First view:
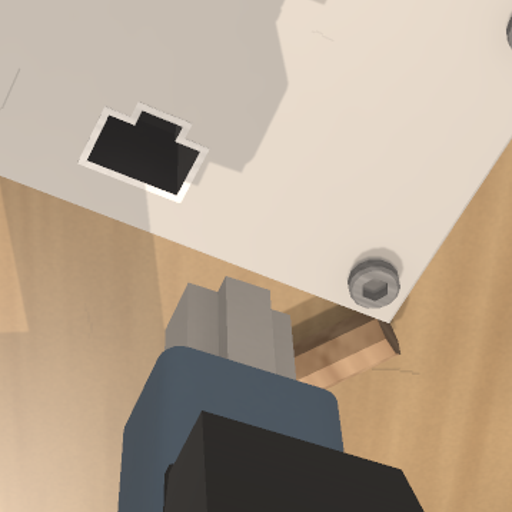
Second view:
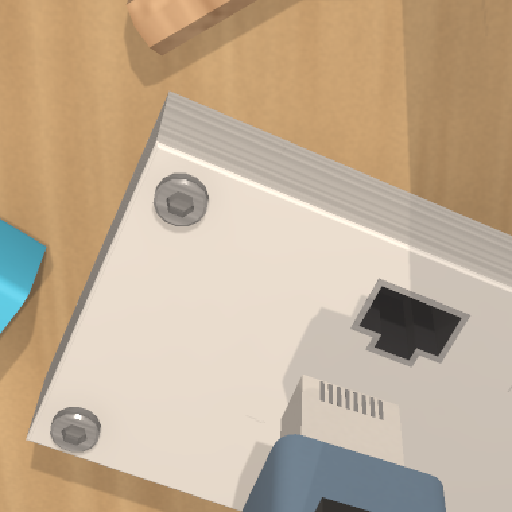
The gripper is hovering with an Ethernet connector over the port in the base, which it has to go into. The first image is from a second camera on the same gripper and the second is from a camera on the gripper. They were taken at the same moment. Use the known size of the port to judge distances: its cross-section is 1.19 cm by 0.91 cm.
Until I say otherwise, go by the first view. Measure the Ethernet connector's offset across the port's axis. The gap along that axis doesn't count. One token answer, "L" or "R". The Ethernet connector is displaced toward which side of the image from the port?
R

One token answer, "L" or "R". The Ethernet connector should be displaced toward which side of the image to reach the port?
L

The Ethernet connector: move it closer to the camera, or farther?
Closer

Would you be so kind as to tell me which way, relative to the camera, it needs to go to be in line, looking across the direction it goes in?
Toward the camera

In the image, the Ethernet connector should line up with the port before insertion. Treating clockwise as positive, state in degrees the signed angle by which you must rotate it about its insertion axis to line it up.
+3°
